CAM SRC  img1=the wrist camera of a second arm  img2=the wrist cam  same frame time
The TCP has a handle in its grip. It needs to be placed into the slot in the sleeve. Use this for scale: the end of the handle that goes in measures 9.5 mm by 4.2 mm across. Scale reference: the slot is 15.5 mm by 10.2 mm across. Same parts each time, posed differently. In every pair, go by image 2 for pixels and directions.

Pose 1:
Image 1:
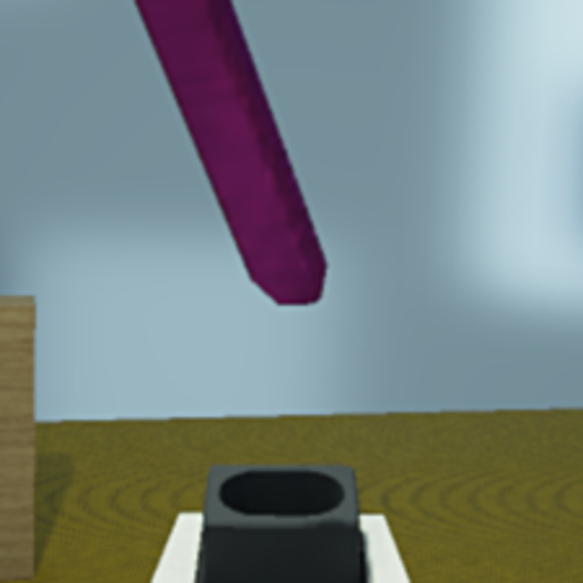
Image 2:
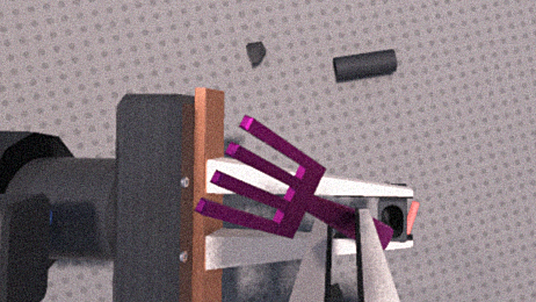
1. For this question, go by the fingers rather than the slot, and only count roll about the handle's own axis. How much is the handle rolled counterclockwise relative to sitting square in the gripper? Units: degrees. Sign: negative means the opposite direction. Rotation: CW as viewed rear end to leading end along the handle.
-27
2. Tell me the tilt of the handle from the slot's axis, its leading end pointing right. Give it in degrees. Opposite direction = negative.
11
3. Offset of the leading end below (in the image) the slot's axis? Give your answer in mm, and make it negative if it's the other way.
1.8
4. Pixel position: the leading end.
x=387, y=239
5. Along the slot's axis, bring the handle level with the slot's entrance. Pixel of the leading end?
x=389, y=225
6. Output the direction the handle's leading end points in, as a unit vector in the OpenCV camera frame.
[0.28, 0.35, 0.89]

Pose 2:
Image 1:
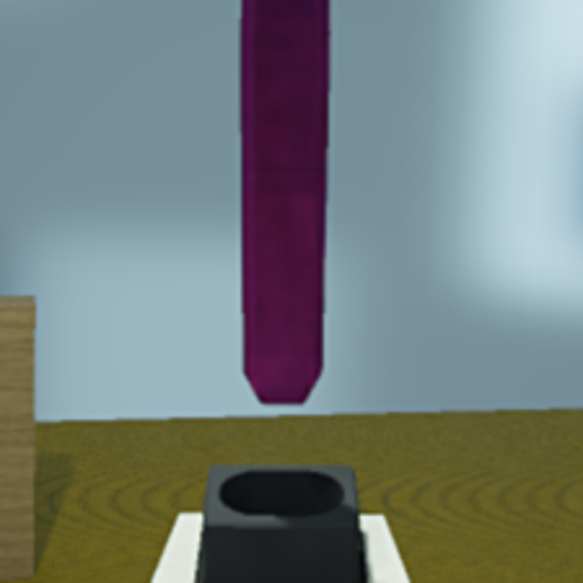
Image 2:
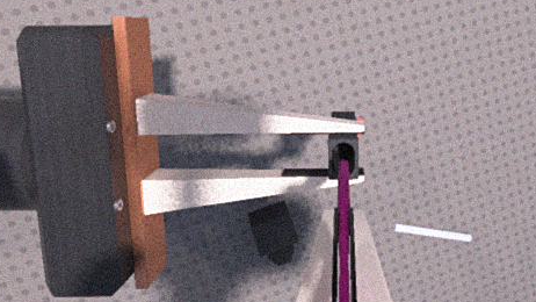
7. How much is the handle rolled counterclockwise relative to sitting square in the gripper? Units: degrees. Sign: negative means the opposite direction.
0
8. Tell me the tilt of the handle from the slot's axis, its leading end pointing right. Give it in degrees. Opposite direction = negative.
0
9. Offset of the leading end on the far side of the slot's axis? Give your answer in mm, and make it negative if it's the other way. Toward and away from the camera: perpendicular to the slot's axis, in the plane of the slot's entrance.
0.0
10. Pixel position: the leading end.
x=343, y=168
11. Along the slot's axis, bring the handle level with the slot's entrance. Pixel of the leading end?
x=343, y=159
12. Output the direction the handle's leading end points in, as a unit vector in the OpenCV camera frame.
[-0.03, -0.18, 0.98]

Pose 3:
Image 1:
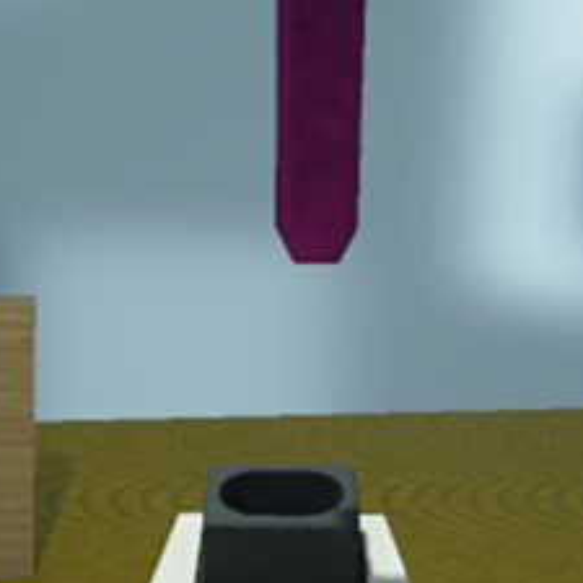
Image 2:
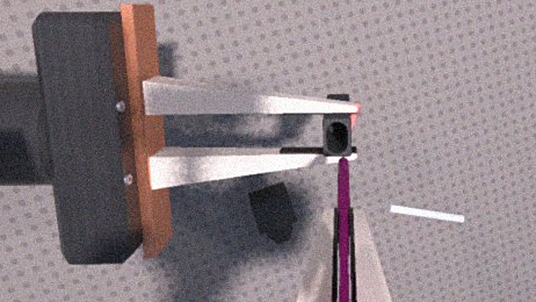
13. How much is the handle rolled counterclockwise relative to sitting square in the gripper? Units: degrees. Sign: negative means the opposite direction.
0
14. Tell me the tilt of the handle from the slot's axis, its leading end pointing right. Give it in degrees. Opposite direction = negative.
0
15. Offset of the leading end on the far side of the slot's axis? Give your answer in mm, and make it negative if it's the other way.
3.7
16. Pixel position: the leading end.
x=343, y=165
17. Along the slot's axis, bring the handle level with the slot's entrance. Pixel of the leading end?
x=343, y=145
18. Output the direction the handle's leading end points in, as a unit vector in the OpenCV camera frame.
[-0.03, -0.20, 0.98]

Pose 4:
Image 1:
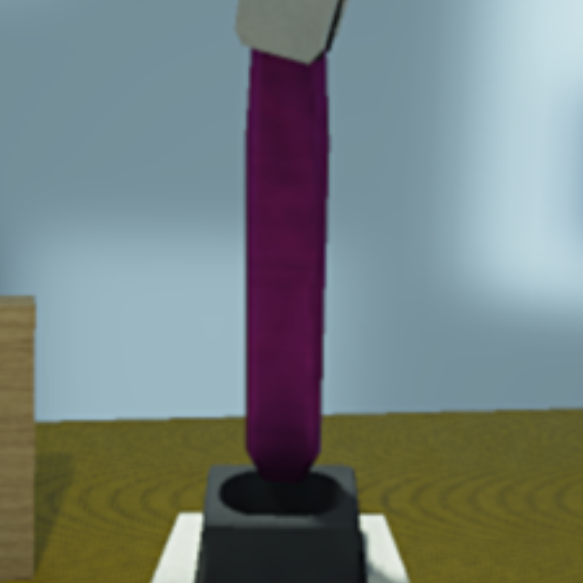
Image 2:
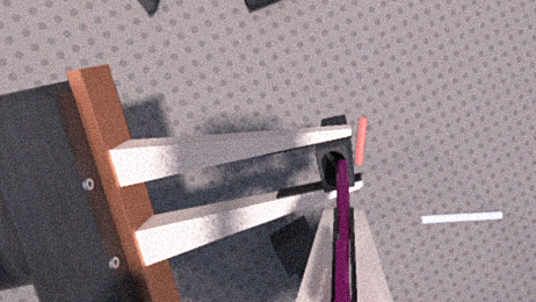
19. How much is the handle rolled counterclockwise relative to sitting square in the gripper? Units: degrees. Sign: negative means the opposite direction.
6
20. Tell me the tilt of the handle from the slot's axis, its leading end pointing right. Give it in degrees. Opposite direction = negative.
0
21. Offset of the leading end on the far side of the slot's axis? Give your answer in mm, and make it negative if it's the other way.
-0.7
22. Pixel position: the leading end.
x=342, y=167
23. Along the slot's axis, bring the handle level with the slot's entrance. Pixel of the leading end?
x=342, y=167
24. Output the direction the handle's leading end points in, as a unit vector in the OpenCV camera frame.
[-0.03, -0.18, 0.98]
